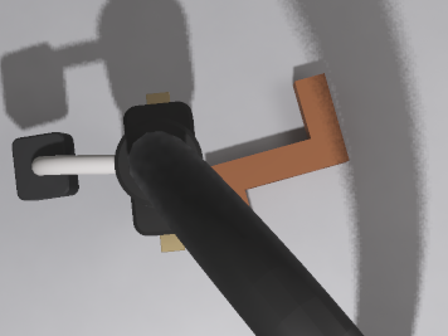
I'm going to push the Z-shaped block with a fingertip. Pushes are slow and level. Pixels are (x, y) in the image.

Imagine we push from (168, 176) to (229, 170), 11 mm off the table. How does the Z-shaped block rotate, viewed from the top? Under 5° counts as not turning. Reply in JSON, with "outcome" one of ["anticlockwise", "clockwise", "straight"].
{"outcome": "straight"}

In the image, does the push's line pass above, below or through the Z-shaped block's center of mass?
Through it

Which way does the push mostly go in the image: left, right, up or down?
right
